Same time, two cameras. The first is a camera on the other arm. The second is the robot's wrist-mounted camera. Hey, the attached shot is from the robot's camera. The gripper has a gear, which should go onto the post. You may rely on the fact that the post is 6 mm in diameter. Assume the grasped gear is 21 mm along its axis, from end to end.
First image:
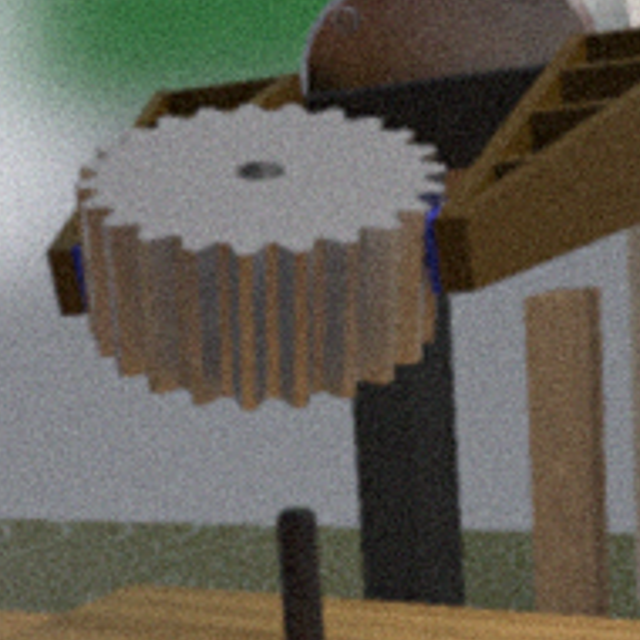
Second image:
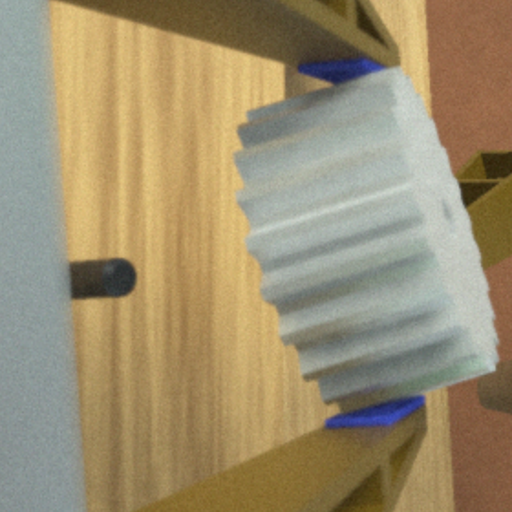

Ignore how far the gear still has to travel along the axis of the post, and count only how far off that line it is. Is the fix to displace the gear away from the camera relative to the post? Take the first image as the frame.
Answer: Yes
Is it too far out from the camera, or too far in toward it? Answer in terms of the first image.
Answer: Too far in toward the camera, 7.1 mm.
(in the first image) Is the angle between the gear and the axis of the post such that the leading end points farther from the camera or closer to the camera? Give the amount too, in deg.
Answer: farther, 26.0 degrees
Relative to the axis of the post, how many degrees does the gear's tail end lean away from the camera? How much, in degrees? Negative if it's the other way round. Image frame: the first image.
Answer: -26.0
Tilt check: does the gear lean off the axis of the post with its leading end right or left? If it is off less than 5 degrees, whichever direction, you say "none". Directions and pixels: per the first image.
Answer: none
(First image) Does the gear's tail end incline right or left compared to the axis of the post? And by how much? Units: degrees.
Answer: right, 3.1 degrees
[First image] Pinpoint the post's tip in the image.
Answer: (295, 509)
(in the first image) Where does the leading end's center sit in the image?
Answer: (262, 317)
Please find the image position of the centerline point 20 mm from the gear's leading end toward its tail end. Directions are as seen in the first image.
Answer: (260, 177)
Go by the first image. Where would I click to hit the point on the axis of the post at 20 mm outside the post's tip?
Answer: (285, 371)
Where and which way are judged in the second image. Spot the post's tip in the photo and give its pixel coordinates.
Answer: (124, 277)
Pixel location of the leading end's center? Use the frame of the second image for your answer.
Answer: (312, 261)
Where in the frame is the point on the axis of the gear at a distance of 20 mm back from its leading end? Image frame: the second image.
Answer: (443, 220)
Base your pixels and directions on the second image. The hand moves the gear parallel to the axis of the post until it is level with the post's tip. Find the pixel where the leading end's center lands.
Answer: (166, 270)
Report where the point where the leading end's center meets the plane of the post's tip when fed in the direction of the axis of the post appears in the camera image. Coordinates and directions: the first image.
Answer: (277, 520)
